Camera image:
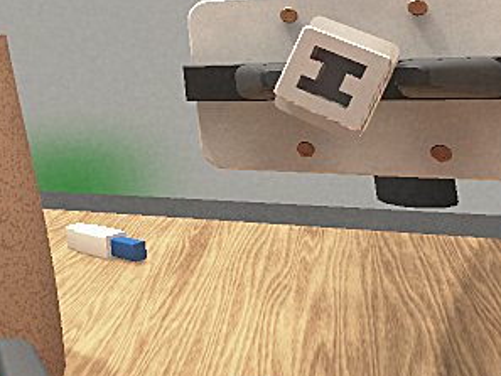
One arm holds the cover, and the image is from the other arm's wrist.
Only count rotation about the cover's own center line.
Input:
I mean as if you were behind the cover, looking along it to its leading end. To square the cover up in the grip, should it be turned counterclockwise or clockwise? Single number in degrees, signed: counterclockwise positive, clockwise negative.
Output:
-28
